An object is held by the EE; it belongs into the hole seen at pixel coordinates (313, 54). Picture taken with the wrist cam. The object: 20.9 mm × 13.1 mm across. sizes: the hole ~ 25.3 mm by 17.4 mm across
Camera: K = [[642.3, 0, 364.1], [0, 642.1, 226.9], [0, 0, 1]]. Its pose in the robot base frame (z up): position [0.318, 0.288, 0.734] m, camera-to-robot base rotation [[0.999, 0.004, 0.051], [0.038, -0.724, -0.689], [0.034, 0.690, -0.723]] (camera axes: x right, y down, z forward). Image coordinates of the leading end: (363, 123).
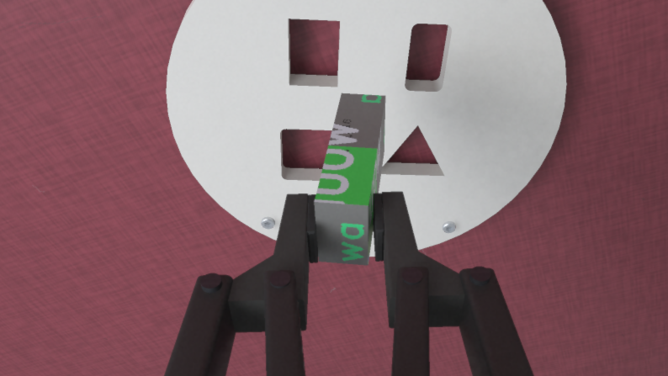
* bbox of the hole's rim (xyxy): [287, 18, 340, 87]
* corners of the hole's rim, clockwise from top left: (287, 18), (340, 20), (337, 87), (289, 85)
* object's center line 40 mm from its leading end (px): (346, 211)
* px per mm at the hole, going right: 2.9
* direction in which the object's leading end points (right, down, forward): [0.11, -0.69, 0.72]
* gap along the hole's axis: 0.0390 m
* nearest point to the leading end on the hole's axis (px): (311, 118)
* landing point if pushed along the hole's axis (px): (359, 59)
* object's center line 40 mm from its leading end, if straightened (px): (368, 211)
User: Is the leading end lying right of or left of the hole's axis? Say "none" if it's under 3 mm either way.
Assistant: right
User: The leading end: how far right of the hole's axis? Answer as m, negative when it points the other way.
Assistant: 0.0159
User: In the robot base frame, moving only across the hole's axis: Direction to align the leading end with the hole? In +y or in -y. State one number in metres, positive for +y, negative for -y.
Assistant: 0.0019
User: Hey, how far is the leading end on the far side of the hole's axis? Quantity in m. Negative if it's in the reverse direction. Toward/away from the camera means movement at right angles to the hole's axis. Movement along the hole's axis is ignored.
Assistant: 0.0021
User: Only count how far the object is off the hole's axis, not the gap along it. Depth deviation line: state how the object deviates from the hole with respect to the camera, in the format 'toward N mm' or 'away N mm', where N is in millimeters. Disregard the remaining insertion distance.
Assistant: away 2.1 mm
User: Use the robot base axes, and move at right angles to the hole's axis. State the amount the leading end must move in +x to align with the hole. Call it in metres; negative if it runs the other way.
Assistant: -0.0160
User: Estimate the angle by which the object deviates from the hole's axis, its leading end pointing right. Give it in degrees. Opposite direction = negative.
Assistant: 8
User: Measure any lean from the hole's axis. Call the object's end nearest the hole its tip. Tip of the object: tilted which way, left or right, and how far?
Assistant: 8° to the right
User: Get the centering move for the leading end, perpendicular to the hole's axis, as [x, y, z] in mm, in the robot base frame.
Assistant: [-16.0, 1.9, 0.0]
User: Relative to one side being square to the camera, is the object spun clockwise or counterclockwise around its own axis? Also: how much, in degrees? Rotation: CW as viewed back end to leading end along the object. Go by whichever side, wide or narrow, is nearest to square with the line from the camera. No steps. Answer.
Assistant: counterclockwise, 9°
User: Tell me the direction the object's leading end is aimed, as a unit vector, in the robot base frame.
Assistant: [0.14, 0.01, -0.99]
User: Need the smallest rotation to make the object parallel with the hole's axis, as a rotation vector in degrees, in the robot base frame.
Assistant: [0, 8, 0]
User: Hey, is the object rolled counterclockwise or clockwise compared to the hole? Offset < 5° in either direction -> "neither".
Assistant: neither
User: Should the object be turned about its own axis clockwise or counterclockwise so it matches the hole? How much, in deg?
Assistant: clockwise, 4°
